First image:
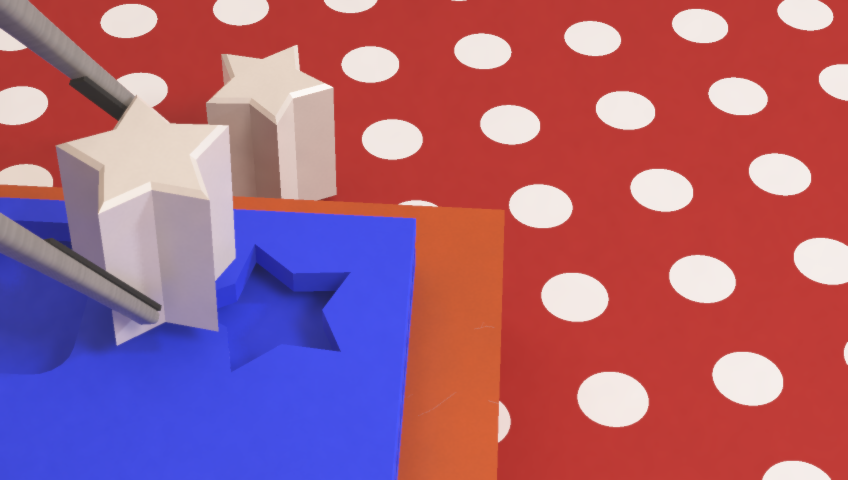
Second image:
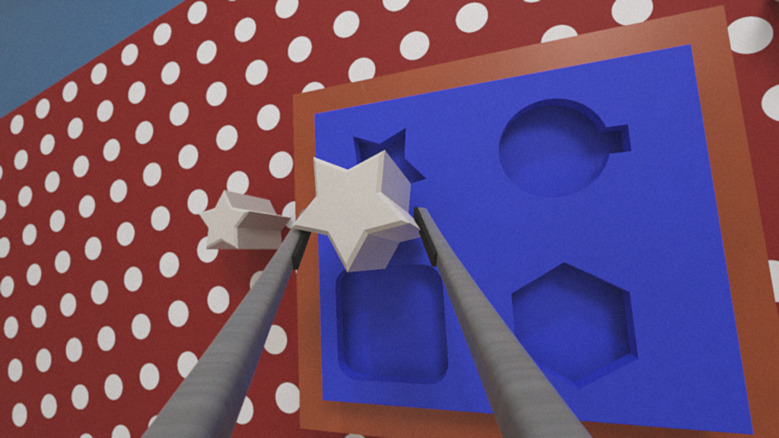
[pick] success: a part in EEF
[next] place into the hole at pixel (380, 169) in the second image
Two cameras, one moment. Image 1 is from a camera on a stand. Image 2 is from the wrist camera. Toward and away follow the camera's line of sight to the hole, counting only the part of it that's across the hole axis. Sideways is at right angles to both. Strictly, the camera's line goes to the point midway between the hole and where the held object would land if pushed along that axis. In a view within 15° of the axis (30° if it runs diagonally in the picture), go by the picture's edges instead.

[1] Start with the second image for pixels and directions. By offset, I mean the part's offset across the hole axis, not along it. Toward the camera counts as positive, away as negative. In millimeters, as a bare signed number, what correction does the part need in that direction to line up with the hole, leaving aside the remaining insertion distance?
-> -16
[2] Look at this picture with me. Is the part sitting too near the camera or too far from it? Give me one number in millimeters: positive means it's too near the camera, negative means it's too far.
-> +16 mm
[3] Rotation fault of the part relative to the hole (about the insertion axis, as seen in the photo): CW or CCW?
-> CW
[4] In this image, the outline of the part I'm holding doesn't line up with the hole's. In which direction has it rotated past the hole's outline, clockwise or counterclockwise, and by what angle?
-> Clockwise, 2°.
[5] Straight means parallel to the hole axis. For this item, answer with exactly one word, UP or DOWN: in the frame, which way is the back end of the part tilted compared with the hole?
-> UP
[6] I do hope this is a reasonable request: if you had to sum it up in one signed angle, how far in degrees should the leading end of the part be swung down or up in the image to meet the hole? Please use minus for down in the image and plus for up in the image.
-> +3°
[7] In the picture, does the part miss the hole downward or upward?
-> It misses downward in the picture.
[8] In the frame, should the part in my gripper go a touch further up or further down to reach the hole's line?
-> up
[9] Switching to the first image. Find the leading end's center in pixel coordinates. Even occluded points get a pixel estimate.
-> (160, 290)
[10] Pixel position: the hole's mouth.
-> (271, 307)
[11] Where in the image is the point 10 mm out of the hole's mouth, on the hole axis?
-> (269, 277)
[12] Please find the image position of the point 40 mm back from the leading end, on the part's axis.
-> (147, 165)
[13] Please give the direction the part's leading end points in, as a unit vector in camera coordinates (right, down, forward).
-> [-0.05, 0.68, 0.73]
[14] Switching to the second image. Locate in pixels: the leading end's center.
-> (385, 222)
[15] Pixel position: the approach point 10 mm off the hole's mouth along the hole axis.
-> (373, 163)
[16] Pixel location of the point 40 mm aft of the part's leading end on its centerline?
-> (351, 207)
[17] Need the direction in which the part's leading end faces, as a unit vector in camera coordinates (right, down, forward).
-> [0.24, 0.13, 0.96]
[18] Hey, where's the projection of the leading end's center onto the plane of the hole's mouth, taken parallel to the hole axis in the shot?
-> (390, 223)
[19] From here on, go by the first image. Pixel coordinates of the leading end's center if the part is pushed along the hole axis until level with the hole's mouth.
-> (163, 311)
